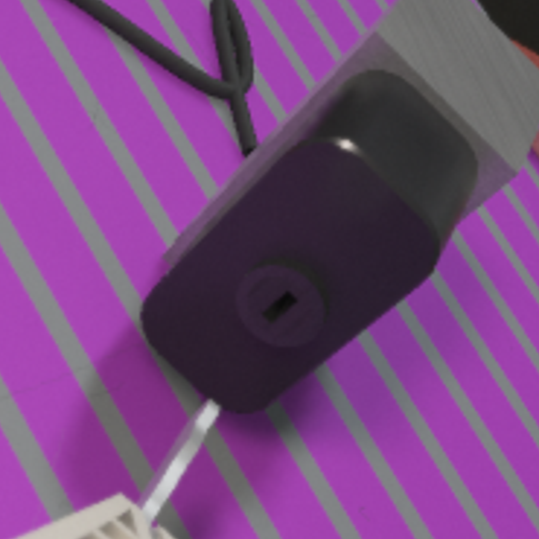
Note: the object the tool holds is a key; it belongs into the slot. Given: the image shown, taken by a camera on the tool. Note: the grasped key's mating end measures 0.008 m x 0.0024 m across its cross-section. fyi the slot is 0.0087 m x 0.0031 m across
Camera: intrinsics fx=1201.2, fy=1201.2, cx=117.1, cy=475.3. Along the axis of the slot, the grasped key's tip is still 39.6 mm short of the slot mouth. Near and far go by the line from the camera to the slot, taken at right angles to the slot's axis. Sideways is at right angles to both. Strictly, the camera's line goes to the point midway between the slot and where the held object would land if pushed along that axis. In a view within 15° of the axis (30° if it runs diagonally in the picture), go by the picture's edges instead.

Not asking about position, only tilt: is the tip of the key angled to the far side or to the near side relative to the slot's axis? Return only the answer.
Near side
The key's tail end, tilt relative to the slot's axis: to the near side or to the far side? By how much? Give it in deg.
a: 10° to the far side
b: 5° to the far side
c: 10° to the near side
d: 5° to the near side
b
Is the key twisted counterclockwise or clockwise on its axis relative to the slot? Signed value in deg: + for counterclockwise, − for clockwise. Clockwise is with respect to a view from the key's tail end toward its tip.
0
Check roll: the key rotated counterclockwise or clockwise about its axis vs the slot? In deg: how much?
0°
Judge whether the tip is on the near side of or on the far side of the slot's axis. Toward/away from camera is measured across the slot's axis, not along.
Near side
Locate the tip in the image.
(211,406)
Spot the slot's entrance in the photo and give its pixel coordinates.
(279,307)
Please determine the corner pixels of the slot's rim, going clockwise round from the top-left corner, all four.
(261,313), (287,290), (298,300), (271,324)
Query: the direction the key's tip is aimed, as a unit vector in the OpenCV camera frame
[0.43, -0.65, 0.63]
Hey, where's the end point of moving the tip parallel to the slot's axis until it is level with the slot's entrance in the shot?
(282,300)
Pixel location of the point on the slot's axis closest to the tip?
(209,413)
